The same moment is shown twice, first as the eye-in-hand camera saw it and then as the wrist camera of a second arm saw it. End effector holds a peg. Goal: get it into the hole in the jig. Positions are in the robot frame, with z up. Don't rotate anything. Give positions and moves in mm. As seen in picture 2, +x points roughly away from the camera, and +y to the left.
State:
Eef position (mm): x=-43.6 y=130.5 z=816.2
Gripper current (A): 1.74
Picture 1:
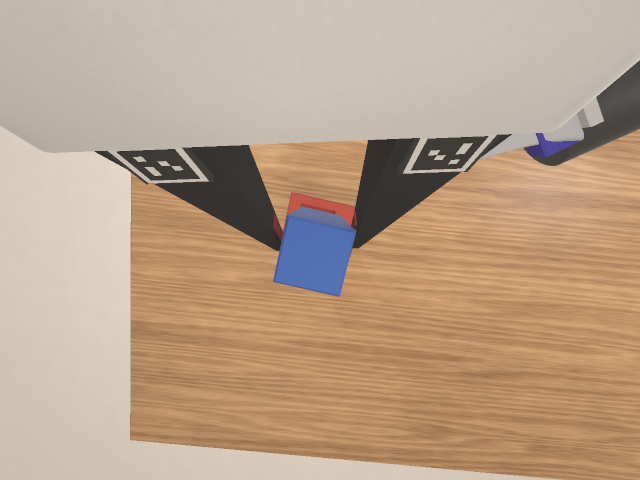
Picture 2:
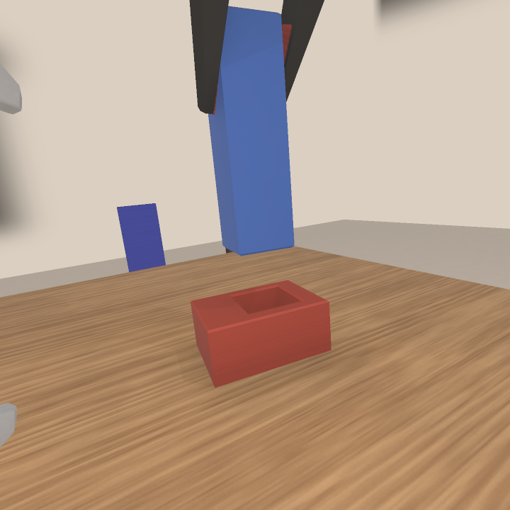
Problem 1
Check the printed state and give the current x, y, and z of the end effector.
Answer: x=-43.6 y=130.5 z=816.2
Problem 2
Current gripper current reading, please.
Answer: 1.74 A
